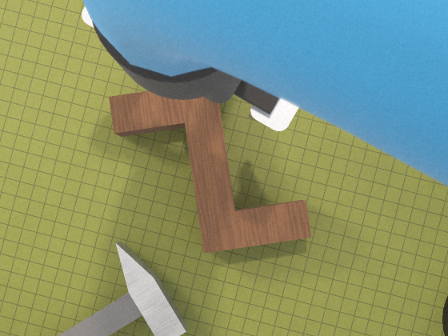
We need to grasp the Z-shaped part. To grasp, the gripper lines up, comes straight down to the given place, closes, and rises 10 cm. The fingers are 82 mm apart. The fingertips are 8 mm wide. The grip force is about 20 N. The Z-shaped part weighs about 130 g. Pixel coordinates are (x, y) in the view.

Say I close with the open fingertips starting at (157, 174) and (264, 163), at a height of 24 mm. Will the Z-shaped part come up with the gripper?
Yes.
